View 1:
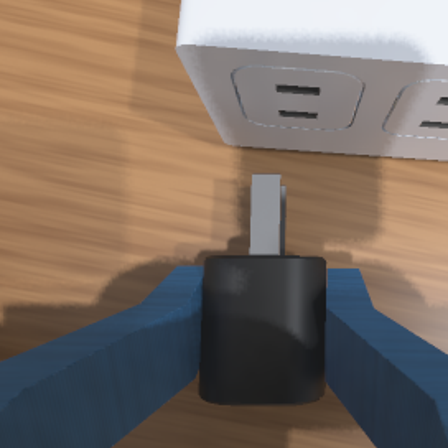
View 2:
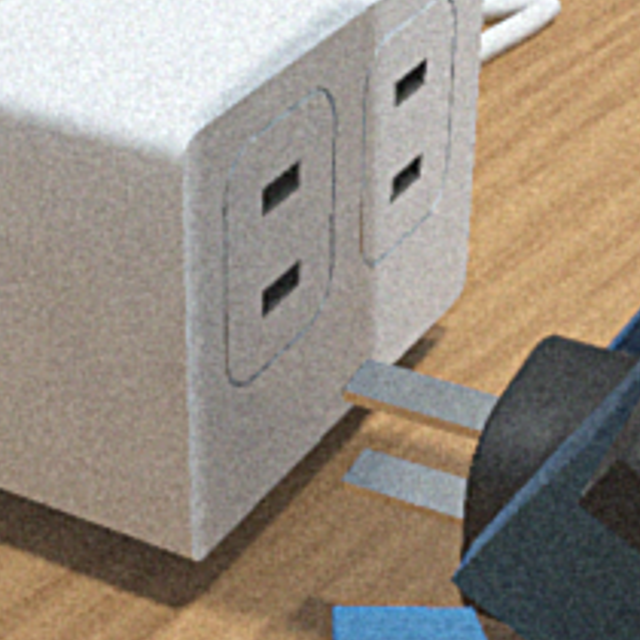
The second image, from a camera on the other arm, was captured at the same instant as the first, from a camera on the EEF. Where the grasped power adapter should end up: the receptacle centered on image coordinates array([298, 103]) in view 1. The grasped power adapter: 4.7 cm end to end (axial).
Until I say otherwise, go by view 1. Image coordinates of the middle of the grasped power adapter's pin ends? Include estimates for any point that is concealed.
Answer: (270, 179)
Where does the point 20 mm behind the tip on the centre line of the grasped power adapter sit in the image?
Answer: (268, 265)
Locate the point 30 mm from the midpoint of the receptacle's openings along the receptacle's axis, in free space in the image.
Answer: (287, 251)
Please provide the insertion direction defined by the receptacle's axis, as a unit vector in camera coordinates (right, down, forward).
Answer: [0.06, -0.99, 0.15]
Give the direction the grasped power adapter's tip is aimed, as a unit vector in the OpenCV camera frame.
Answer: [0.01, -0.99, 0.13]
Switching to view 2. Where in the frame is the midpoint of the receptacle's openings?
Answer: (281, 238)
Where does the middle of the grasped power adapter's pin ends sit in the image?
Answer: (352, 424)
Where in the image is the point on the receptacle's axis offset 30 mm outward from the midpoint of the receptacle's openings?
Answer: (531, 309)
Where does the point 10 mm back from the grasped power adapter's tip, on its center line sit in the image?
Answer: (435, 449)
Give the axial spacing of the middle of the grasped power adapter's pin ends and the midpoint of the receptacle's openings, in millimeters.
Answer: 12.4 mm
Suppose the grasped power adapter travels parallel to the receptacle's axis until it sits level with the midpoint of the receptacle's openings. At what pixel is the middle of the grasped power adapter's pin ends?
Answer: (255, 393)
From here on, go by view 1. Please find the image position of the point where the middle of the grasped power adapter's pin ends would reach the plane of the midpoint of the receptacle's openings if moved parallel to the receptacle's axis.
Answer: (274, 129)
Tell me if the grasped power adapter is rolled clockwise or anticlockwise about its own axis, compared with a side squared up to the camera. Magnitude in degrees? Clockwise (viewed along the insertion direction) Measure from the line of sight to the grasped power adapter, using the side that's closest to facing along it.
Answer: Anticlockwise, 7.7°
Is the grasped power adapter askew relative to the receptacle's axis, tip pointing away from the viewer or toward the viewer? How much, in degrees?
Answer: Toward, 0.9°
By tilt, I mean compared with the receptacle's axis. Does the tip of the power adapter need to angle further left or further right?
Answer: Further right
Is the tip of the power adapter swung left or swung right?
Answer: It's swung left.
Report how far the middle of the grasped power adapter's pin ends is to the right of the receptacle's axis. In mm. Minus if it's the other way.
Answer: -4.8
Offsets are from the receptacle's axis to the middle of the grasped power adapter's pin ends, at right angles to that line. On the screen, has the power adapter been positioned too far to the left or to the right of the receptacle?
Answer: It has been positioned too far to the left.
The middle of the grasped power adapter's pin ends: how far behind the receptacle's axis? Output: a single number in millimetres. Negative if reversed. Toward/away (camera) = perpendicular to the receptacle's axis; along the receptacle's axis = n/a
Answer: +17.5
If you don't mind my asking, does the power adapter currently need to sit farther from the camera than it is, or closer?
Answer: closer
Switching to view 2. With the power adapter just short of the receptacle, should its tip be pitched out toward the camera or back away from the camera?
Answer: Back away from the camera
